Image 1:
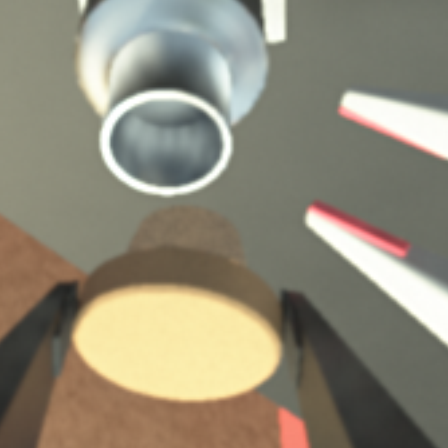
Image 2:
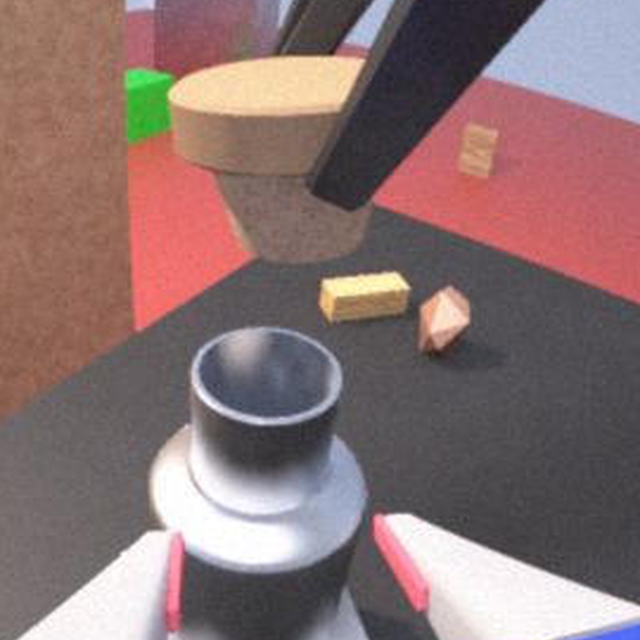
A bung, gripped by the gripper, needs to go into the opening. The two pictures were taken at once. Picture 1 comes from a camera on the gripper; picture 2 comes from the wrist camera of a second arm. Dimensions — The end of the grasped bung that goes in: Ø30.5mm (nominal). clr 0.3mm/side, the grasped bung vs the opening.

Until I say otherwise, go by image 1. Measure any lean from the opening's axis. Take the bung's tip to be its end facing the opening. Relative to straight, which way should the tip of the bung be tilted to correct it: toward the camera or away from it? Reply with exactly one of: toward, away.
away
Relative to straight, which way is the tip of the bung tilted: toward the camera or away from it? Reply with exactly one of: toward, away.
toward
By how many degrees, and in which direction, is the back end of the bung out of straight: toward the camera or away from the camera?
6°, away from the camera
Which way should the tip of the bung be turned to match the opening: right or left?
Left
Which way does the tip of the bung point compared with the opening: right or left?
Right
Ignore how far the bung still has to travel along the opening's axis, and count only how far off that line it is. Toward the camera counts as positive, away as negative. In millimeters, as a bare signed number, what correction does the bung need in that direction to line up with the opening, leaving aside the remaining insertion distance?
-2.9
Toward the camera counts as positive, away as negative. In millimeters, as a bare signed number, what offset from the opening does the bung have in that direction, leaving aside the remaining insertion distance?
2.9
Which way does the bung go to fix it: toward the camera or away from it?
Away from the camera, 2.9 mm.
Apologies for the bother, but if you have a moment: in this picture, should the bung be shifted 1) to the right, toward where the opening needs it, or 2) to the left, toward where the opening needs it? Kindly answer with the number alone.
2
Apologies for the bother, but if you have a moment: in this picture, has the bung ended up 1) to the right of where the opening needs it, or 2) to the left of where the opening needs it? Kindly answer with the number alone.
1
